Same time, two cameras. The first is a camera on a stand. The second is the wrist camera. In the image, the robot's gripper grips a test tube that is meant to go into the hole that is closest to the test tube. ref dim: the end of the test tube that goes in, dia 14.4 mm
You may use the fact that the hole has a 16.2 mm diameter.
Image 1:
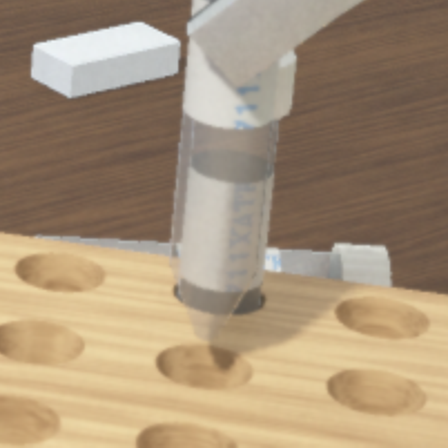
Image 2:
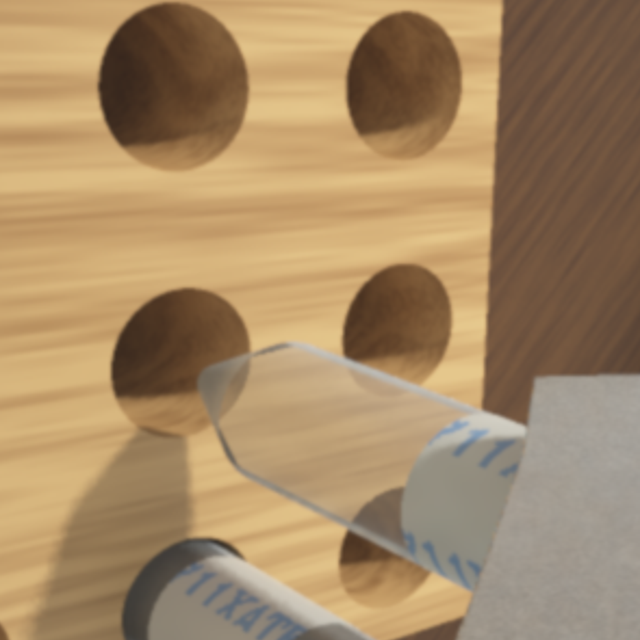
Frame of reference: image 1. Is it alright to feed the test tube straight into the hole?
Yes. It's lined up and straight, so slide it straight in.
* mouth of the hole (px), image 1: (204, 366)
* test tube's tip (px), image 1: (206, 335)
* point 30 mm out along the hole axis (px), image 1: (220, 200)
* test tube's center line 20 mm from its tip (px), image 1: (217, 225)
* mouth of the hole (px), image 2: (183, 363)
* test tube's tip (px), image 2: (213, 382)
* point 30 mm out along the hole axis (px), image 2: (357, 445)
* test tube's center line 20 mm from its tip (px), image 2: (328, 433)
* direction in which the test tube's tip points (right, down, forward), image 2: [-0.73, -0.29, 0.62]
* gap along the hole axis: 5 mm
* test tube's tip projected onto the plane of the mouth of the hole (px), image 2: (185, 369)
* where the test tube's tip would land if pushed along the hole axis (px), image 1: (203, 364)
